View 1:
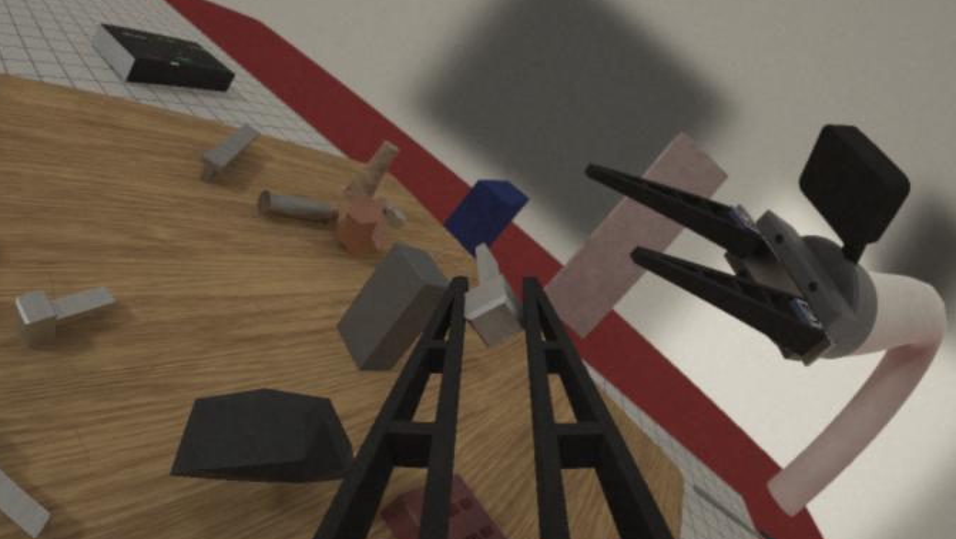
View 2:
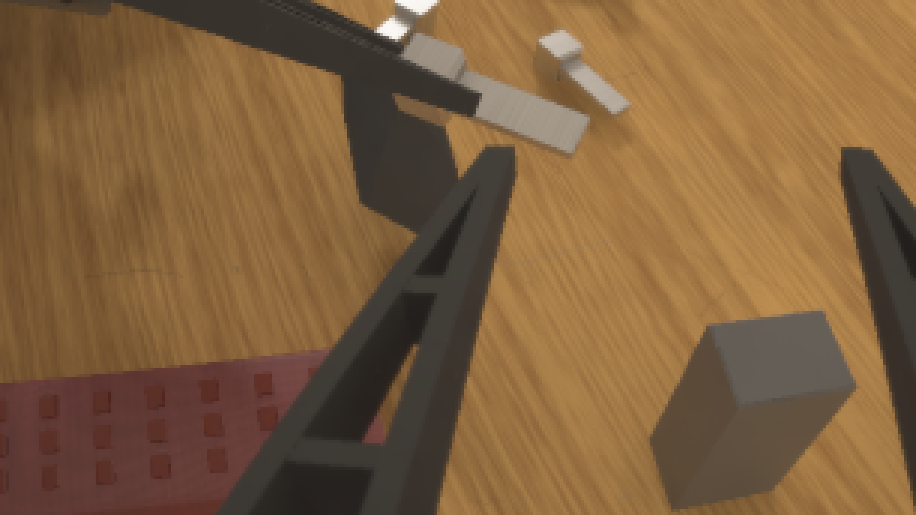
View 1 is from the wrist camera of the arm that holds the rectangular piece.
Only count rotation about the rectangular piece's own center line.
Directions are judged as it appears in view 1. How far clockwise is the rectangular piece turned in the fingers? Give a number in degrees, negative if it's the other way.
-30
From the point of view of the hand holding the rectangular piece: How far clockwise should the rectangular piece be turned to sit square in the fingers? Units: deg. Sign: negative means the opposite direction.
30
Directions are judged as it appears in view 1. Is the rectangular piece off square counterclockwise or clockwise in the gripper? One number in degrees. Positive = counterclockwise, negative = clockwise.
30
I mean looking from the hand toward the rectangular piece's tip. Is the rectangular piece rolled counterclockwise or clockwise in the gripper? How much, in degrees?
30° counterclockwise
